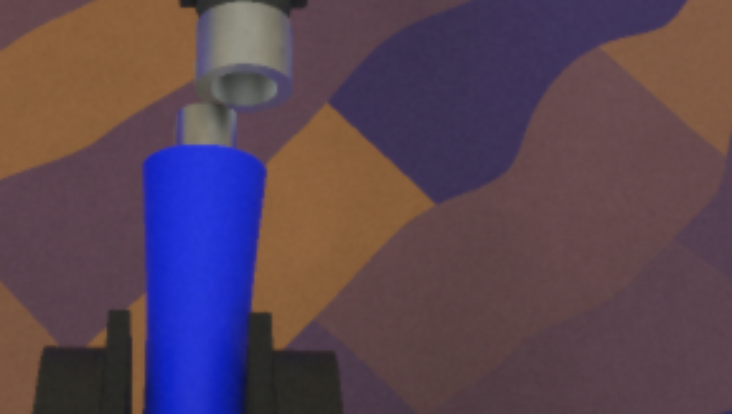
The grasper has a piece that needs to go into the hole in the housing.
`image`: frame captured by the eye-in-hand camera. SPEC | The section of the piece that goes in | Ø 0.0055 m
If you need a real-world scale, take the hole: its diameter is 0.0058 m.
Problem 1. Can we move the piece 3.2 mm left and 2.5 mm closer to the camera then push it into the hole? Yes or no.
No. That move goes the wrong way. Tilt the piece's rear end 2 degrees closer to the camera, pivoting on its tip. Move the piece 3.2 mm right and 2.5 mm closer to the camera. Then push it straight in.
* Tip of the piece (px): (206, 116)
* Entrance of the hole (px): (243, 89)
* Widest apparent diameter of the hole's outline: 66 px
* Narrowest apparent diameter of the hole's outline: 33 px
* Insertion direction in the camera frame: [0.01, -0.82, 0.57]
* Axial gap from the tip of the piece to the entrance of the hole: 1.3 mm
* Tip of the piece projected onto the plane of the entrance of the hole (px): (206, 103)
